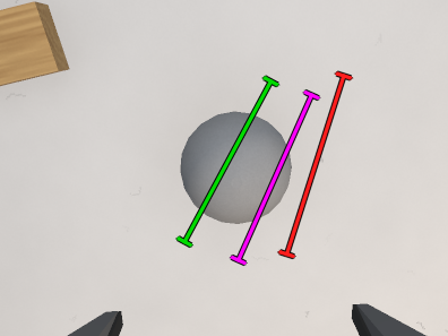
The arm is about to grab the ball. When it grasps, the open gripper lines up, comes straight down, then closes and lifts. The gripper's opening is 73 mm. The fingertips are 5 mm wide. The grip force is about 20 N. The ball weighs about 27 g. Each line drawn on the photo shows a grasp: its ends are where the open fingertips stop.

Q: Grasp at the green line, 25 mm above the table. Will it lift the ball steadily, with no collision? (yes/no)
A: yes
